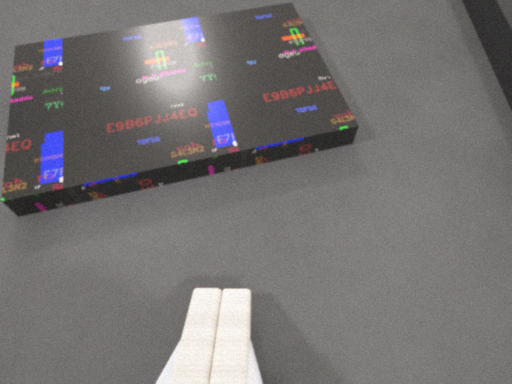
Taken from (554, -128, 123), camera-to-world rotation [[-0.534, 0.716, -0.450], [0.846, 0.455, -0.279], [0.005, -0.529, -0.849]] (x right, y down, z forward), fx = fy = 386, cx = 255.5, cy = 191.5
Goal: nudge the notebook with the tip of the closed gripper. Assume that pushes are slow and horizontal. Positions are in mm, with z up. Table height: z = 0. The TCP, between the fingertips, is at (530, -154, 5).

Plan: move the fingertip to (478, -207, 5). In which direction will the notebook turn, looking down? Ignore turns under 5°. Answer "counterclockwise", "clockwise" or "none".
none
